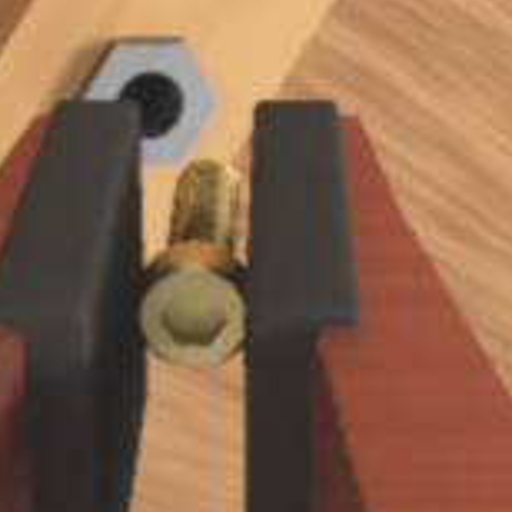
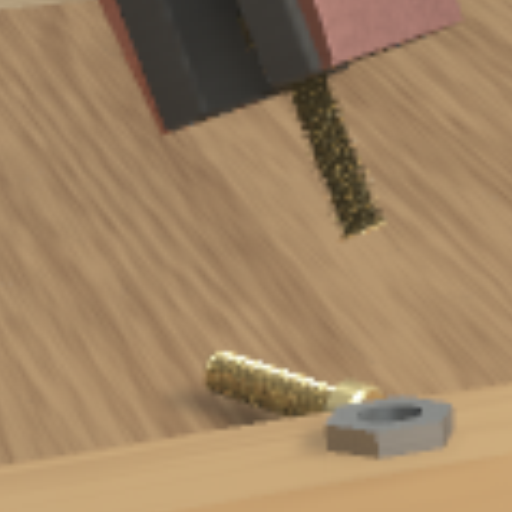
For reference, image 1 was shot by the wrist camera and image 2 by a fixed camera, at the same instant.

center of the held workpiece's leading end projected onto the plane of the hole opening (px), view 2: (377,418)
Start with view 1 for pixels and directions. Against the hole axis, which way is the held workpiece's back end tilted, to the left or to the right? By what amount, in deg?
19.3° left
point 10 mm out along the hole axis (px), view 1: (176,133)
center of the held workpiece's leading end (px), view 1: (207,187)
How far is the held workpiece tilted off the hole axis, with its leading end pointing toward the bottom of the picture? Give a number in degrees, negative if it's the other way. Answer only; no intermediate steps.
-2.5
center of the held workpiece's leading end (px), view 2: (364,232)
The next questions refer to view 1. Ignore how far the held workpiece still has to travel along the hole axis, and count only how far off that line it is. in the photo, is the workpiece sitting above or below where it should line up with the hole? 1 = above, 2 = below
2
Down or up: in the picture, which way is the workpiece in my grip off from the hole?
down
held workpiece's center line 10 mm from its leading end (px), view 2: (331,145)
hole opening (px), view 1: (149,105)
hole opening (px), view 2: (389,413)
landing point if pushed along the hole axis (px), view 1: (149,124)
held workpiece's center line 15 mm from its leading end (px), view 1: (200,254)
